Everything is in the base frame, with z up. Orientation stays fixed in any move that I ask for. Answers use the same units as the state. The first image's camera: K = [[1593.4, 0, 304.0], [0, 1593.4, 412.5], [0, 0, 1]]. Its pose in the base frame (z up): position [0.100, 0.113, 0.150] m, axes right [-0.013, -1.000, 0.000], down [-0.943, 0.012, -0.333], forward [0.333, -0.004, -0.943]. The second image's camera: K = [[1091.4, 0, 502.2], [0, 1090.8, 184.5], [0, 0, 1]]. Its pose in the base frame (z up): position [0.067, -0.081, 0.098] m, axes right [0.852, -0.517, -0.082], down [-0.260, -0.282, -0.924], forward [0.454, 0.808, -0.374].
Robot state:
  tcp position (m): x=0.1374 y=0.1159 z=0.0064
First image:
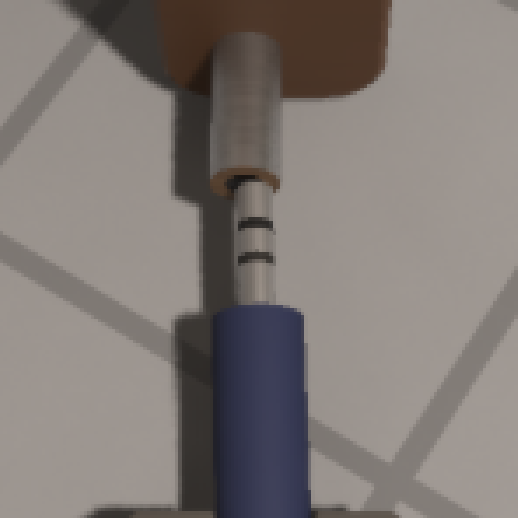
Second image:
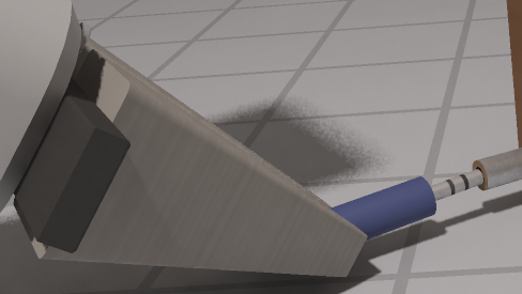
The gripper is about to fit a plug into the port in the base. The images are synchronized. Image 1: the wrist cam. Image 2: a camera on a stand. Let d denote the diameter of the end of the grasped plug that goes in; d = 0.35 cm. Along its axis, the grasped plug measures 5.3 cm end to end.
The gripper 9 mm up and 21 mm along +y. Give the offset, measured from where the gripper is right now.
x=0.0000 y=0.0210 z=0.0090
